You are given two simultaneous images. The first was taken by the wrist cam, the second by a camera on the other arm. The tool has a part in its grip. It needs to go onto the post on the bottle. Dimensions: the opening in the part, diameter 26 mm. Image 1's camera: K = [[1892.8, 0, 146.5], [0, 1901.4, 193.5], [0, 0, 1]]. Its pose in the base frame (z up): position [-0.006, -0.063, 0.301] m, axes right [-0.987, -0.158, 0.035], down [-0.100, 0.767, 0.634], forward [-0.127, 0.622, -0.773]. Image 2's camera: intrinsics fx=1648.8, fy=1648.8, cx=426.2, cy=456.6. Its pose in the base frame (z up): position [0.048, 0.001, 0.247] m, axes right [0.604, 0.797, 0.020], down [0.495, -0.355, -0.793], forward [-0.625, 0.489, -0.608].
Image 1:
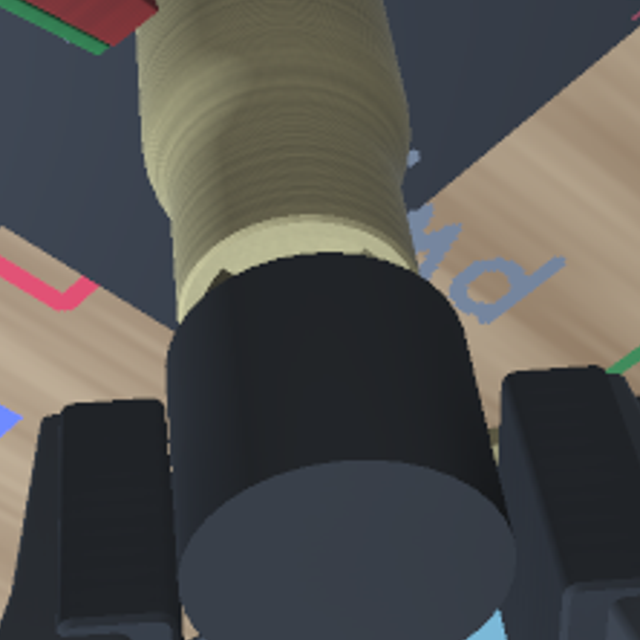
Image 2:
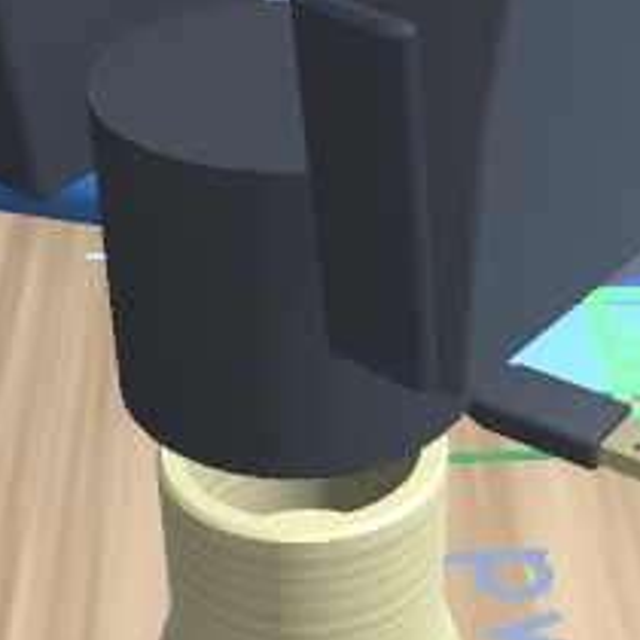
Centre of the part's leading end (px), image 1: (315, 364)
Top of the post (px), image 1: (301, 312)
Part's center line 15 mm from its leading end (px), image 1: (332, 479)
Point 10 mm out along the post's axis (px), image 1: (311, 383)
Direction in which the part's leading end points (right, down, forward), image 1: [-0.04, -0.63, 0.77]
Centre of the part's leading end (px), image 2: (300, 372)
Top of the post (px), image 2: (302, 443)
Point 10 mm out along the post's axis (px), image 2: (299, 345)
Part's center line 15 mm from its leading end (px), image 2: (294, 212)
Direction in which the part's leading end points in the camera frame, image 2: [-0.02, 0.79, 0.61]
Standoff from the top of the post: 6.7 mm
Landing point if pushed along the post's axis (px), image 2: (302, 436)
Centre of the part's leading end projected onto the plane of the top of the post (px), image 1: (308, 317)
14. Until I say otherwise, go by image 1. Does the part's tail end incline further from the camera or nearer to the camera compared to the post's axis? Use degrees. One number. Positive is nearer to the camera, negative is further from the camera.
0
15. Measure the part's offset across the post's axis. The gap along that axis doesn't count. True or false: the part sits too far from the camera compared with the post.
True
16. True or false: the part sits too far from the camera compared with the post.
True
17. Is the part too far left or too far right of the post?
right
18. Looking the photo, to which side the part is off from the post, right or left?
Right
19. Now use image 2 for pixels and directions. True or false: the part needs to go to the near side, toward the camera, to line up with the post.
True
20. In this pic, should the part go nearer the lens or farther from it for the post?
Nearer
